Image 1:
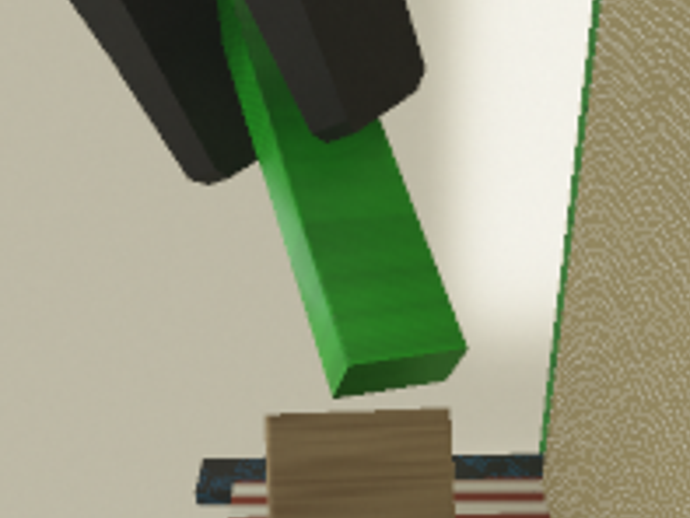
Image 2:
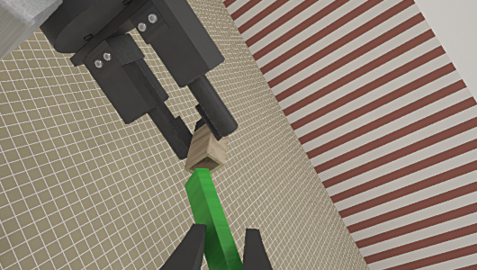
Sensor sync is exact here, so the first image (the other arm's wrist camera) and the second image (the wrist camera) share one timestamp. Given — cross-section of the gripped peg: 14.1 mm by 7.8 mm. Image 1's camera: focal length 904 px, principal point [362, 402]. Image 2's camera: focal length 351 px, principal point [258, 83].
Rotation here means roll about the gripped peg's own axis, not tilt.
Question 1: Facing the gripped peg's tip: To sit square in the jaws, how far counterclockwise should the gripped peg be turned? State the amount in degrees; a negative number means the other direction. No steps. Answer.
-28
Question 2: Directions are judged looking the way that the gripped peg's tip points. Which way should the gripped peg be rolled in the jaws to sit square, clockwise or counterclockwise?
Counterclockwise
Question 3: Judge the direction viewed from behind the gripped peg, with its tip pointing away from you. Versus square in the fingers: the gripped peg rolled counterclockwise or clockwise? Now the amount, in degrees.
28° clockwise
